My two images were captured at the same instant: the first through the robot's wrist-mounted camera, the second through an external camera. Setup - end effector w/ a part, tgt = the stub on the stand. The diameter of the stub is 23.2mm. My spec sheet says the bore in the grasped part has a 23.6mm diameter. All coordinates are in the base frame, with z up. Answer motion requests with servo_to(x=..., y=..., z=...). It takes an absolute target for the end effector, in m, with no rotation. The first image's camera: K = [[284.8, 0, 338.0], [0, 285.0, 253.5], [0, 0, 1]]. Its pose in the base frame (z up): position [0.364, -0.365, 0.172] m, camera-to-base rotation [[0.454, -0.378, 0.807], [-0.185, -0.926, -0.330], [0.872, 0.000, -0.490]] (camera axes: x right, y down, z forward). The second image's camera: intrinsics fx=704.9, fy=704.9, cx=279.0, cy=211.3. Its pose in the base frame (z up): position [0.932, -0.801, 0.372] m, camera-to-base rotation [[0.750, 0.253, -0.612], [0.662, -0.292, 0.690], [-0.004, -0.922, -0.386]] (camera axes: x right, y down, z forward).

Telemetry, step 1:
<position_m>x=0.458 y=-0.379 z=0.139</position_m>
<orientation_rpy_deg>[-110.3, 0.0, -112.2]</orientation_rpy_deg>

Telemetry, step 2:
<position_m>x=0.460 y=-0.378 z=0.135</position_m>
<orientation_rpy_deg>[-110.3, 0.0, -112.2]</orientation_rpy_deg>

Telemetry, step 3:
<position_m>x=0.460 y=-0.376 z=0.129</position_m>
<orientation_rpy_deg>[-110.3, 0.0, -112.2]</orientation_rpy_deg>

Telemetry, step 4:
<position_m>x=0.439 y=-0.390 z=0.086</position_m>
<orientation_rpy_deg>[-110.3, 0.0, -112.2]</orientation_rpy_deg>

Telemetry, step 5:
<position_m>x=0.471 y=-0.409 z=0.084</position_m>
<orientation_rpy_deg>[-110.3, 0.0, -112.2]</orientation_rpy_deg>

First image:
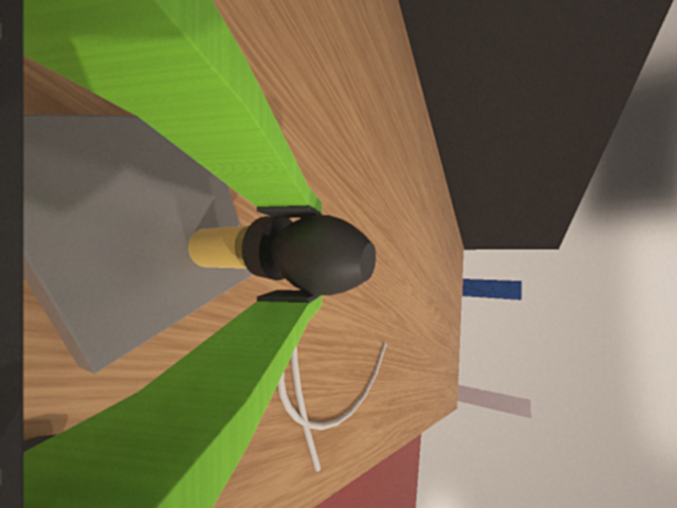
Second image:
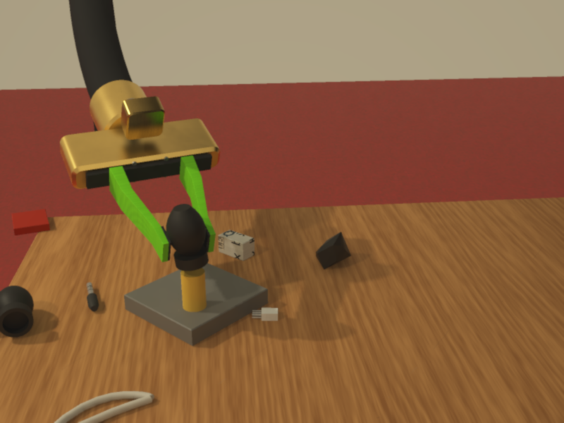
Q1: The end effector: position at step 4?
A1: x=0.439 y=-0.390 z=0.086
